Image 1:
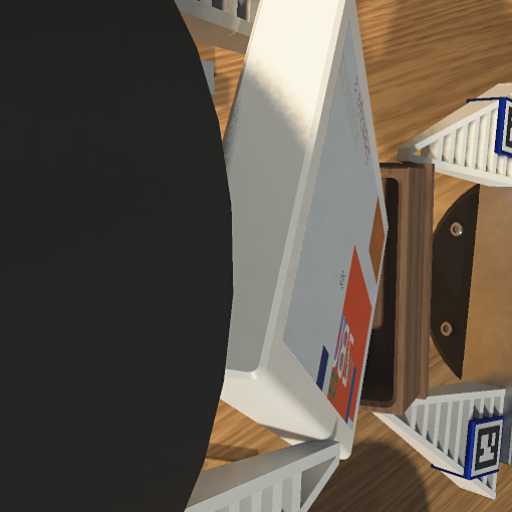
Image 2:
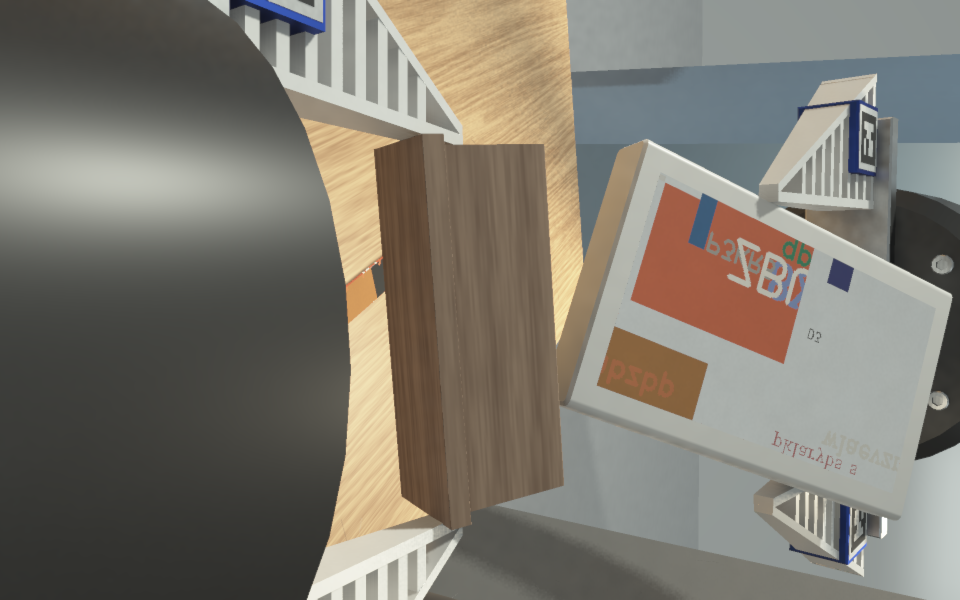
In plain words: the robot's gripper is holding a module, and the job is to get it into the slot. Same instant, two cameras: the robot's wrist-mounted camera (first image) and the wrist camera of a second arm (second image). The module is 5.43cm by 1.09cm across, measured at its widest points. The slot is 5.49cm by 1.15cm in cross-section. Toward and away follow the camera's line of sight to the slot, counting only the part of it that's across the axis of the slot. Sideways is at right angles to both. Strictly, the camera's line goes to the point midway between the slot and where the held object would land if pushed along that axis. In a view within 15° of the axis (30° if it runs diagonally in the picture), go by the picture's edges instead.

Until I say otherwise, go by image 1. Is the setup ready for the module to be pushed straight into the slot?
No. Swing the module's rear end 16.4° toward the bottom of the picture and 22.3° away from the viewer, pivoting on its tip. Turn it 3.2° anticlockwise, as seen from its rear end. Shift the module 5.6 mm toward the top of the picture and 4.5 mm toward the viewer. Then push it straight in.
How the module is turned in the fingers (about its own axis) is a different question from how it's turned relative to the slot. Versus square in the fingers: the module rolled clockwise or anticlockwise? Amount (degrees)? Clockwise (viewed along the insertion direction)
Clockwise, 5.1°
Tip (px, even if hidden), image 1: x=347, y=331
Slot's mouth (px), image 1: x=371, y=290
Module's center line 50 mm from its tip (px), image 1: x=314, y=254
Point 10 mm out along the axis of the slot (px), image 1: x=359, y=295
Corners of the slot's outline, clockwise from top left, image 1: x=351, y=176, x=397, y=177, x=391, y=404, x=346, y=399
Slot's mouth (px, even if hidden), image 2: x=529, y=315
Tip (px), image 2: x=593, y=269
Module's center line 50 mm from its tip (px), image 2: x=784, y=350
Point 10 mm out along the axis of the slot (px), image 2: x=572, y=309
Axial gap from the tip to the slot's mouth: 16.1 mm
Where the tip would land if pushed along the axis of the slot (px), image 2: x=524, y=276
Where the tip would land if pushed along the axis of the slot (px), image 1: x=367, y=318
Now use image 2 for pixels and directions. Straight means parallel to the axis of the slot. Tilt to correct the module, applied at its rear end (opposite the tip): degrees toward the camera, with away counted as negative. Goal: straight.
-7.5°
